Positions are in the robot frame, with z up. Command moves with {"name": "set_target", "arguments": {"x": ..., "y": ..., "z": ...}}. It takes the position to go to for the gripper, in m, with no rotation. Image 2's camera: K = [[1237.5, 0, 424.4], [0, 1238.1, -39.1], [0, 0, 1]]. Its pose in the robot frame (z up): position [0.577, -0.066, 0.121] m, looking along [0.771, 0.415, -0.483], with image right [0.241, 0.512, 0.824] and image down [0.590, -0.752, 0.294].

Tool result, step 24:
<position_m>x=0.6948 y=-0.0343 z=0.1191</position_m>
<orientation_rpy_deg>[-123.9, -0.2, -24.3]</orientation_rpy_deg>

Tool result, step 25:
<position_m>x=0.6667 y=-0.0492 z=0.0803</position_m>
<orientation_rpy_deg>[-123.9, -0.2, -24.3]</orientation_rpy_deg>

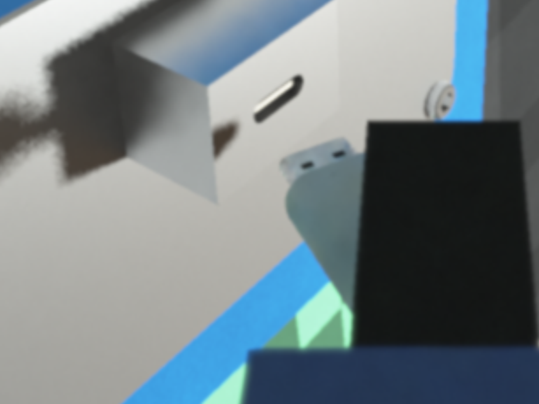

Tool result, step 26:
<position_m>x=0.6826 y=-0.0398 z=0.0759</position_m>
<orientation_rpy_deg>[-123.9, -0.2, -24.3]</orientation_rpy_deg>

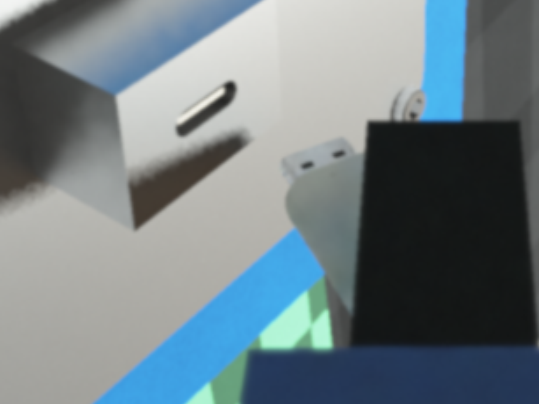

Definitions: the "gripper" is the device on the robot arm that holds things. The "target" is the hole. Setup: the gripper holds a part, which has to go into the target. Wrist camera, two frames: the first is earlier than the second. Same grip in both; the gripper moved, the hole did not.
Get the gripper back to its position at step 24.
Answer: {"name": "set_target", "arguments": {"x": 0.6948, "y": -0.0343, "z": 0.1191}}
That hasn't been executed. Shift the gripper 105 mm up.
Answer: {"name": "set_target", "arguments": {"x": 0.6826, "y": -0.0398, "z": 0.1809}}
